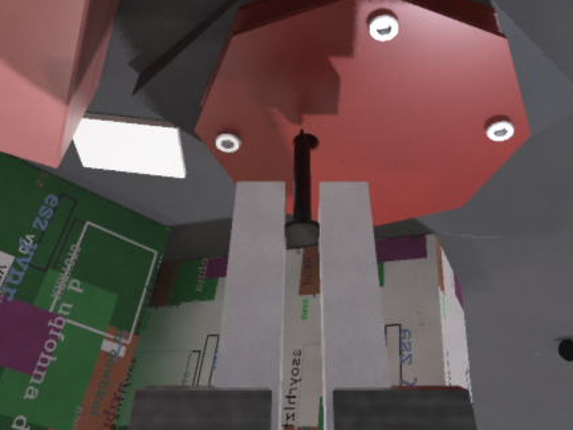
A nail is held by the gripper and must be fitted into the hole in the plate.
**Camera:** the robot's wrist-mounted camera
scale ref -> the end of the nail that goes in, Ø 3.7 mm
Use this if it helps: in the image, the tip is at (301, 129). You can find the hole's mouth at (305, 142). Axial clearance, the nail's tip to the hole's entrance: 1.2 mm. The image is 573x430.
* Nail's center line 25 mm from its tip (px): (302, 228)
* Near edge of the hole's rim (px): (305, 134)
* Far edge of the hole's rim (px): (305, 151)
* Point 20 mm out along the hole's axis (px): (303, 214)
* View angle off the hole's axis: 47.7 deg
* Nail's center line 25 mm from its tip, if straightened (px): (298, 223)
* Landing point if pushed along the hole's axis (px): (302, 126)
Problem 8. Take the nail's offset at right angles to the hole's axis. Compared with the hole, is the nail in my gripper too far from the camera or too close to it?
It's too close to the camera.
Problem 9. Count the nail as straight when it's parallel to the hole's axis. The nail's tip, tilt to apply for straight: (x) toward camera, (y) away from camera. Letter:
y
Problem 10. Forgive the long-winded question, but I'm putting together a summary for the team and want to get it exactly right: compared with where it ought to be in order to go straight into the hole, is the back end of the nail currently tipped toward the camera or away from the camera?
Away
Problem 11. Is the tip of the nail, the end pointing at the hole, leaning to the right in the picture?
No
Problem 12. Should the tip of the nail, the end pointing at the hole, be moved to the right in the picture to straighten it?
Yes
